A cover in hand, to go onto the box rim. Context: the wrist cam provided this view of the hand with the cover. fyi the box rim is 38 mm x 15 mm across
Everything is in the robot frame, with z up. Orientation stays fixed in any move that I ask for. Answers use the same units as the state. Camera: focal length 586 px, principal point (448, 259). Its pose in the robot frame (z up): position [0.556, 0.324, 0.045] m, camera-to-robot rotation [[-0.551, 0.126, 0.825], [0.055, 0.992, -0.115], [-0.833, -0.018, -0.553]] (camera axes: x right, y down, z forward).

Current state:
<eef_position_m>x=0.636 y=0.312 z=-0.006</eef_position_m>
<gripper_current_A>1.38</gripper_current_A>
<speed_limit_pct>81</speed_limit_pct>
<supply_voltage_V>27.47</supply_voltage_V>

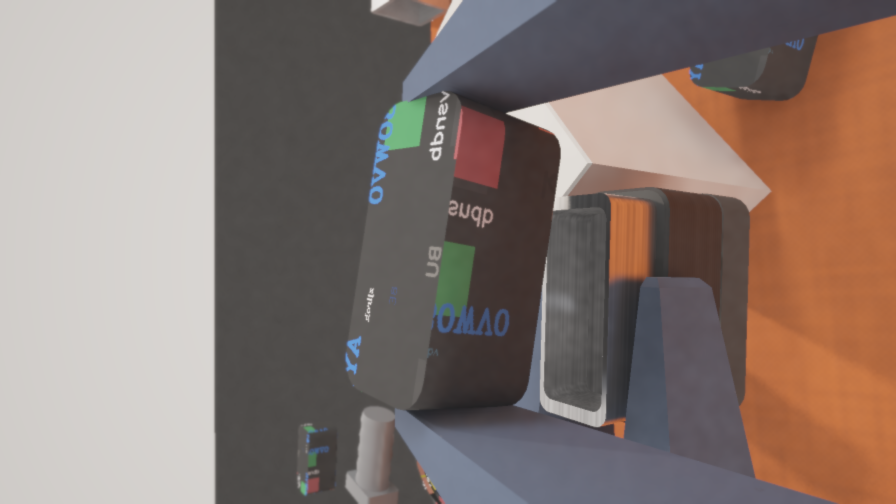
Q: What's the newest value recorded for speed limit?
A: 81%

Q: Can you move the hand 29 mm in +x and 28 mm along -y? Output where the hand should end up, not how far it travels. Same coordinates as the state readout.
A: x=0.665 y=0.284 z=-0.006

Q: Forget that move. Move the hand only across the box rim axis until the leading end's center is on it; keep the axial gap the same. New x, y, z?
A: x=0.632 y=0.320 z=-0.006
